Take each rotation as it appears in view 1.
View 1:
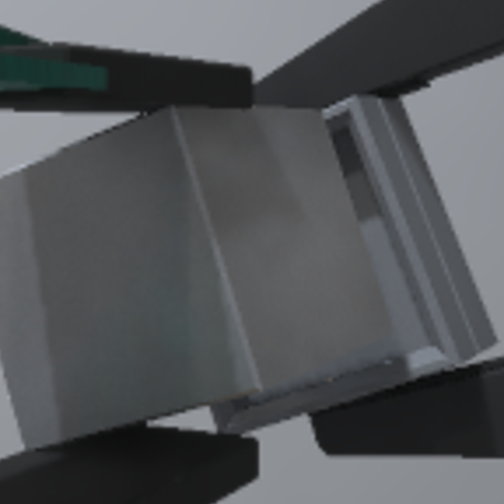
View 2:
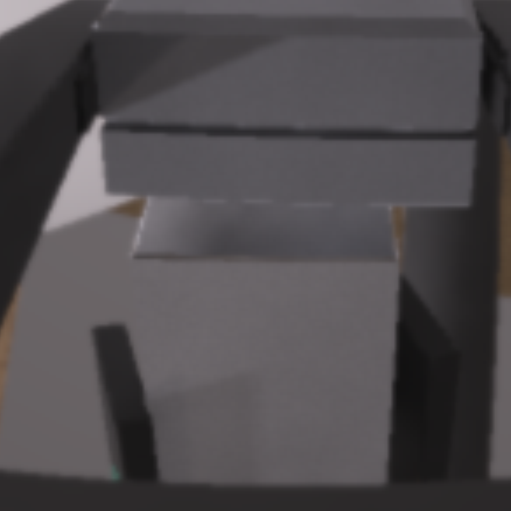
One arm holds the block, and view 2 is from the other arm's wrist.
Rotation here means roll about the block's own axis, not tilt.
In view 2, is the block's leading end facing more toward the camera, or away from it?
Toward
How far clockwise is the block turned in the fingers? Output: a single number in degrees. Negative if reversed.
-18
